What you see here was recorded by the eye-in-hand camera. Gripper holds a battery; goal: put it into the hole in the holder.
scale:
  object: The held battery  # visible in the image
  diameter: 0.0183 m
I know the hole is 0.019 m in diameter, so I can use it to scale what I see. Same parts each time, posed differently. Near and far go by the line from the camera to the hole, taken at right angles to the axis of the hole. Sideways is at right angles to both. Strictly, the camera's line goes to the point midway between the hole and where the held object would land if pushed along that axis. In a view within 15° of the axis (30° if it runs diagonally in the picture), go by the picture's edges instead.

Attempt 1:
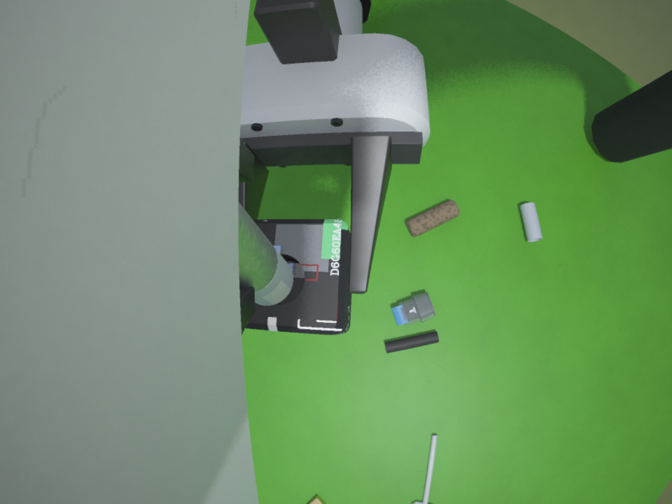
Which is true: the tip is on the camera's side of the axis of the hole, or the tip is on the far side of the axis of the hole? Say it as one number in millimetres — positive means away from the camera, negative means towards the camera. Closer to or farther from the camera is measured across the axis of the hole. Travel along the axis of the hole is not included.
1.4
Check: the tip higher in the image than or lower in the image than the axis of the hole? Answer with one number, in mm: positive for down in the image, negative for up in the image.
2.2
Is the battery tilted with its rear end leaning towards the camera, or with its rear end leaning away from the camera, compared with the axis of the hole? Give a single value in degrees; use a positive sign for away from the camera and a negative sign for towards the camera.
-2
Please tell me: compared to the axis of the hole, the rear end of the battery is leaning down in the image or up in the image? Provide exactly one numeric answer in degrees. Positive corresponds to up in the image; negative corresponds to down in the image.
6
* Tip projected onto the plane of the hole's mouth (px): [274, 282]
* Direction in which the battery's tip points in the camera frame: [0.09, 0.31, 0.95]
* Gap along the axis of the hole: 7.1 mm

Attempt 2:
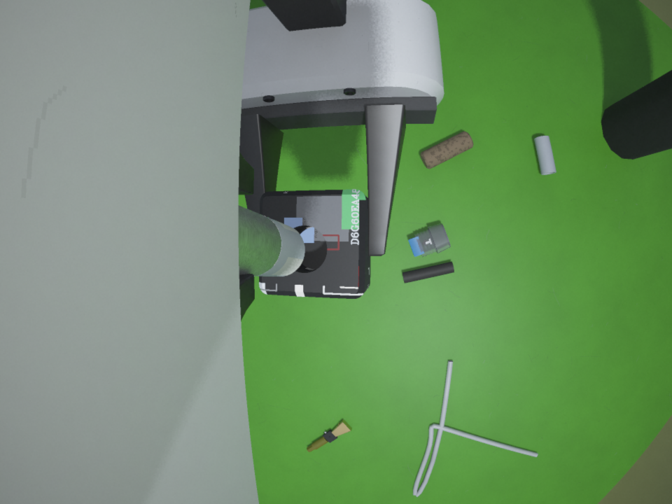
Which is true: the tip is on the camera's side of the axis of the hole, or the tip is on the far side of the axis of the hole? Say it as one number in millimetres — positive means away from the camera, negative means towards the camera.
3.4
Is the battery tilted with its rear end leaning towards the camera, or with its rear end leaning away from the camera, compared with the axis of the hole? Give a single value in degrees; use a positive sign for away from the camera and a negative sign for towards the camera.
0
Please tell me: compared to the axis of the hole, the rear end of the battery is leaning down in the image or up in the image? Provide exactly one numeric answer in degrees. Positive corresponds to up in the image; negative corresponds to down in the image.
6
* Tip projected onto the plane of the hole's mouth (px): [295, 249]
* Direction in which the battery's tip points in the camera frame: [0.22, 0.10, 0.97]
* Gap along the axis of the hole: 17.7 mm

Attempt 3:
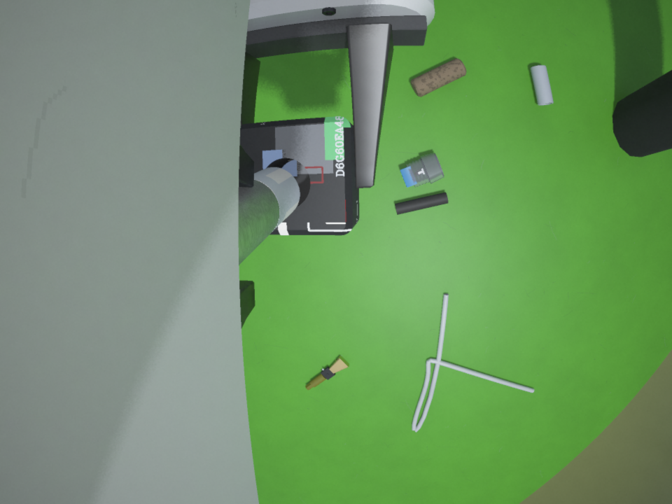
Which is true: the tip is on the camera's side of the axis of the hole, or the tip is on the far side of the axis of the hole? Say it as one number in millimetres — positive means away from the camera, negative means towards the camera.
2.1
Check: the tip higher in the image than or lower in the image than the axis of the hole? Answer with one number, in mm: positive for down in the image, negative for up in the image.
2.5
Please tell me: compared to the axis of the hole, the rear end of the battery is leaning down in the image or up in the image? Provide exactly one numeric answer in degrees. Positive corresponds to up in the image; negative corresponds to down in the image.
-9
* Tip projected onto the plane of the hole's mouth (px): [280, 191]
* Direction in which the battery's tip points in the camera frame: [0.16, -0.34, 0.93]
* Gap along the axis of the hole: 6.6 mm

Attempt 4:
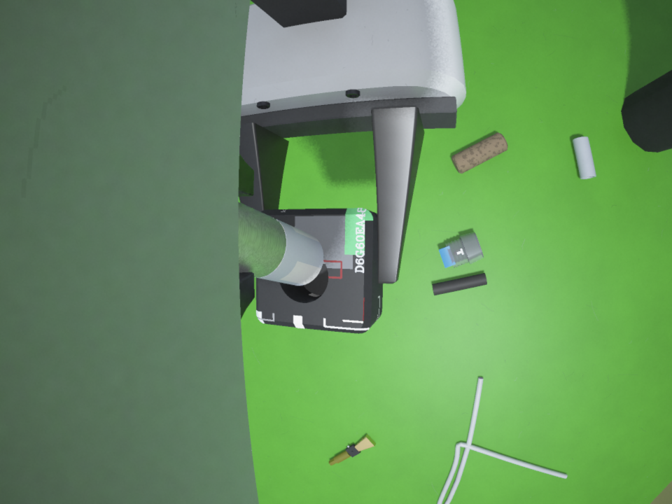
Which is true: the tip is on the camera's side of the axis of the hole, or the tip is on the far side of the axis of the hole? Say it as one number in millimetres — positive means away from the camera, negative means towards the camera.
-1.2
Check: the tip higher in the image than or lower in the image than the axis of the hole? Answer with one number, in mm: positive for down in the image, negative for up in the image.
-6.0
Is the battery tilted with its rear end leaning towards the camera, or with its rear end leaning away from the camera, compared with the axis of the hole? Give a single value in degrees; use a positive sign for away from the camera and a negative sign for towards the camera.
6
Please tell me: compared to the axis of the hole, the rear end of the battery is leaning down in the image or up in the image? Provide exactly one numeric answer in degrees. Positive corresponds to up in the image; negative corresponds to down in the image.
13
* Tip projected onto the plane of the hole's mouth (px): [302, 258]
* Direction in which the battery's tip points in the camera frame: [0.43, 0.20, 0.88]
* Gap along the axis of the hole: 2.2 mm

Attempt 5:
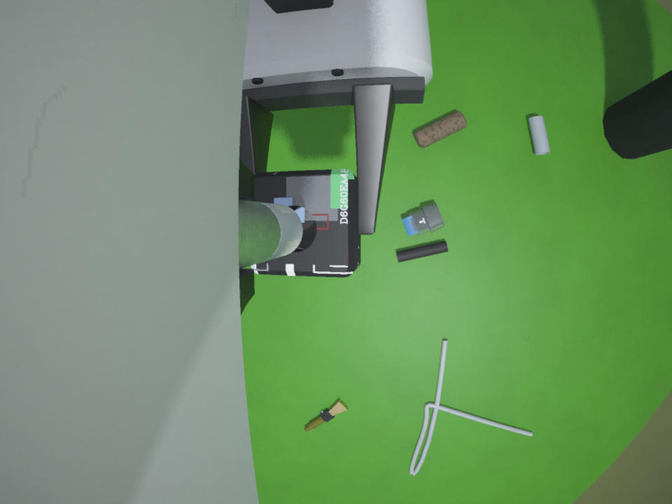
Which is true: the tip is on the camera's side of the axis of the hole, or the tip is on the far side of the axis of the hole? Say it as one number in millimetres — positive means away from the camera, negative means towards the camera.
0.0
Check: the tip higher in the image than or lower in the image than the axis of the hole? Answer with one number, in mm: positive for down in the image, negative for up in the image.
0.0
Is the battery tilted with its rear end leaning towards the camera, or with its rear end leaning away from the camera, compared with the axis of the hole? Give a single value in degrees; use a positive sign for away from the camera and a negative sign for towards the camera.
0
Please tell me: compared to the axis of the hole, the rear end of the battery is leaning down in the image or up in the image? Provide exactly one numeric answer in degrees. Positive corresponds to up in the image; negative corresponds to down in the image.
0
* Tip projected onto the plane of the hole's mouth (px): [293, 228]
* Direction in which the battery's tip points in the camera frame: [0.19, -0.06, 0.98]
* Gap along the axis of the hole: 18.4 mm

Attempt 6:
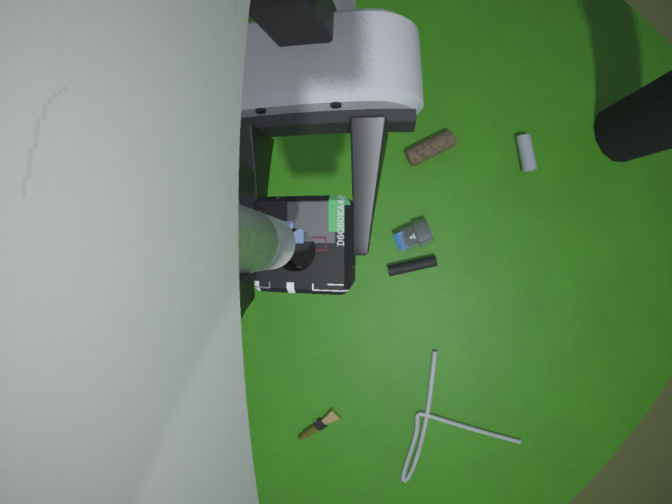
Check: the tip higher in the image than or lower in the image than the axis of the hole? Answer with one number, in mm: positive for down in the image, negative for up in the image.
-3.9
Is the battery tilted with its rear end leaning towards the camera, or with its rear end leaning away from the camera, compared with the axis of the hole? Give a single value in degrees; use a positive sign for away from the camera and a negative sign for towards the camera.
-4
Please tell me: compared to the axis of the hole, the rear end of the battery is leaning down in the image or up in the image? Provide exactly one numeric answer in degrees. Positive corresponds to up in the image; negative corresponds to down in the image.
3
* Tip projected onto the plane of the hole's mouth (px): [294, 240]
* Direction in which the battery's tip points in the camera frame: [0.11, 0.04, 0.99]
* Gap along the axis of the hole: 30.3 mm

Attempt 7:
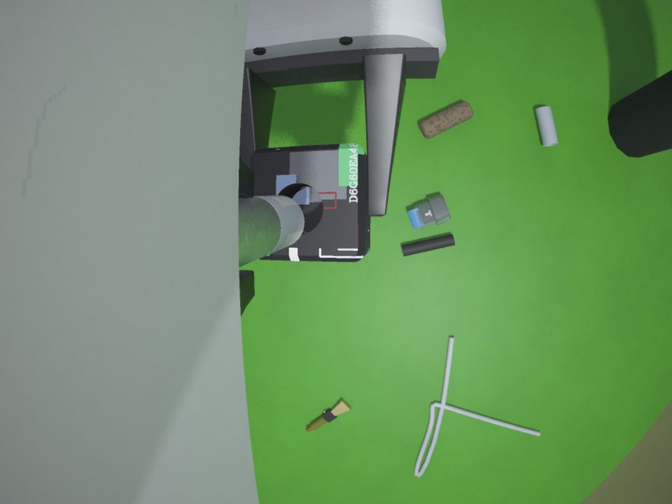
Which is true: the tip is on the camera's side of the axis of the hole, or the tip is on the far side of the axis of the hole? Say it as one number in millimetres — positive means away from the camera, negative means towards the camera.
4.6
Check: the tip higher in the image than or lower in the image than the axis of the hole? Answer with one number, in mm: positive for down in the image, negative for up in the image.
4.8
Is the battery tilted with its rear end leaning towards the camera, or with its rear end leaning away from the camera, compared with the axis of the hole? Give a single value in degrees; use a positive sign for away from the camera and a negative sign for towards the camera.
1
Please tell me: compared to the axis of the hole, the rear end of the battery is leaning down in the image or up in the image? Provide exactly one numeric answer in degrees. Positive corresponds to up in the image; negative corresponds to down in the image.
-4
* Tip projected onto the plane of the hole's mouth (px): [285, 221]
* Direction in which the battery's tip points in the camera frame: [0.21, -0.13, 0.97]
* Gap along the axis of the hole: 6.3 mm

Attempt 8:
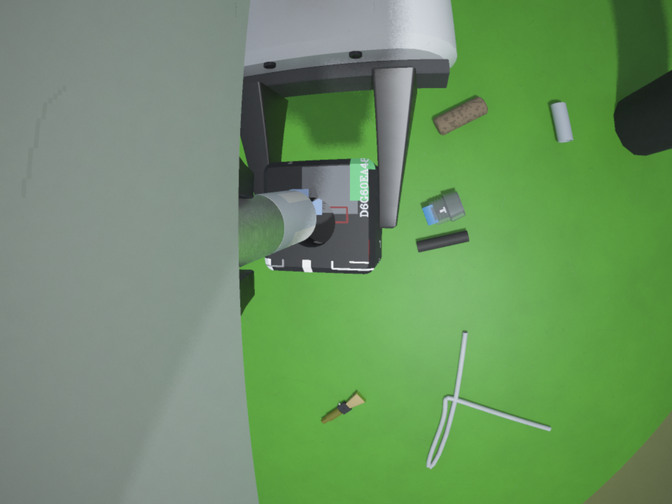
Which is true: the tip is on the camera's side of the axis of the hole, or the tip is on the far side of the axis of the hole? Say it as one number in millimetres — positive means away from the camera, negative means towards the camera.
2.5
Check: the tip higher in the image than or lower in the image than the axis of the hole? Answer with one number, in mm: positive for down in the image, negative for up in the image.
-2.9
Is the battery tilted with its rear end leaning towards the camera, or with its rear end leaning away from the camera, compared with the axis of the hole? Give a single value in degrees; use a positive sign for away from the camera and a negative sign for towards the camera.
7
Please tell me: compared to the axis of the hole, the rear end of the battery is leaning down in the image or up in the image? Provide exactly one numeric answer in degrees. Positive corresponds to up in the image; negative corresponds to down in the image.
-4
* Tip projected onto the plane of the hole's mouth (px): [303, 215]
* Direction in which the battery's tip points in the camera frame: [0.35, -0.18, 0.92]
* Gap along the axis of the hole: 11.6 mm
